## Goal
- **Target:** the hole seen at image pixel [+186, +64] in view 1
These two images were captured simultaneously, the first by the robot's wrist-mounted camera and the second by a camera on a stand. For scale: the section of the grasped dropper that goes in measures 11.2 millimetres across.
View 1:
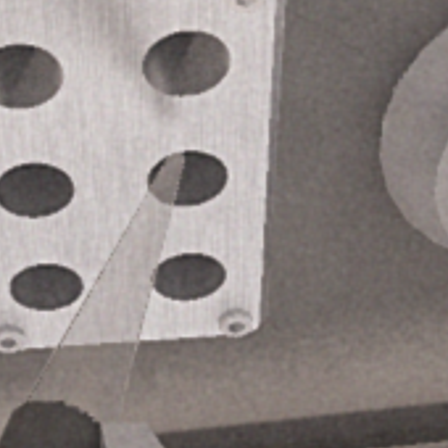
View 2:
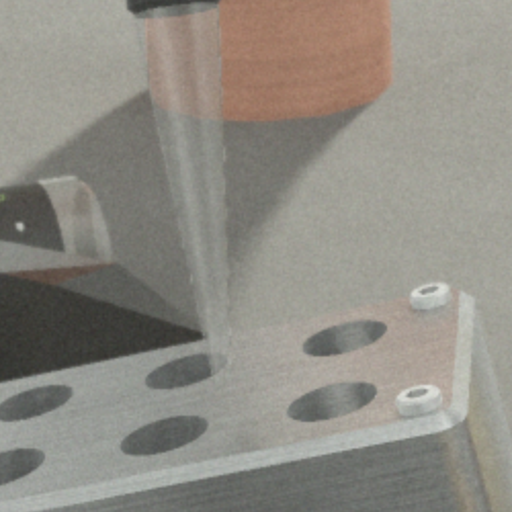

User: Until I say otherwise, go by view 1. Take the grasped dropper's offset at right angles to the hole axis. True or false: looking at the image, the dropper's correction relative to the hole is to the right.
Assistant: True
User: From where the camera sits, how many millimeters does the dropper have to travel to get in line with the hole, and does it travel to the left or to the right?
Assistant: 3.1 mm, to the right
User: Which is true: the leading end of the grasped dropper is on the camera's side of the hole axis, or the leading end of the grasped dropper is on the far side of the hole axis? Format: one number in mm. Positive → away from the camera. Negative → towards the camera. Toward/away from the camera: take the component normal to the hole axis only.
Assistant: +13.1
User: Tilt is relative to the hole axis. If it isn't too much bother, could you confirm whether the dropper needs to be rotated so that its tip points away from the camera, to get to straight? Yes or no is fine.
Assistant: No
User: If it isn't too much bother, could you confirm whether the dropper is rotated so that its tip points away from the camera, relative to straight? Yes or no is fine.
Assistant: Yes
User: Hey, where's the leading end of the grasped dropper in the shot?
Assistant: [176, 158]
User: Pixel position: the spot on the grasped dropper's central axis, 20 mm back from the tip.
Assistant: [135, 258]
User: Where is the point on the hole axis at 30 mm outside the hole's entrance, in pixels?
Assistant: [212, 234]
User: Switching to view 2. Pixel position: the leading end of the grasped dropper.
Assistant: [223, 386]
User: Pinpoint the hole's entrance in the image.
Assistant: [331, 401]
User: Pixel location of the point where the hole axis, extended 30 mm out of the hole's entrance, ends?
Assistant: [269, 180]
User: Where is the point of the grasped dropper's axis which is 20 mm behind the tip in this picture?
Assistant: [203, 230]
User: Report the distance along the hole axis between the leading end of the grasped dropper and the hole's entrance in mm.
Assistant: 4.2 mm
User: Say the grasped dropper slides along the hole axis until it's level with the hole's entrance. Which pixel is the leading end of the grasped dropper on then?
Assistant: [231, 416]
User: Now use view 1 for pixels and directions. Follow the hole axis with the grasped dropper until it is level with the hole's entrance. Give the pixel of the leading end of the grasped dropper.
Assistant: [173, 136]
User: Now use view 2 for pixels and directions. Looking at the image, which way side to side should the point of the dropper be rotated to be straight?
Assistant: Right
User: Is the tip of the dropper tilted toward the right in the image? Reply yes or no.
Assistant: no
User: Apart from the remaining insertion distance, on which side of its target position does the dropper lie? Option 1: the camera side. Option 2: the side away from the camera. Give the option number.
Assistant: 2
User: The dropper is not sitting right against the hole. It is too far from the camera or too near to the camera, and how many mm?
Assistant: Too far from the camera, by 4.4 mm.
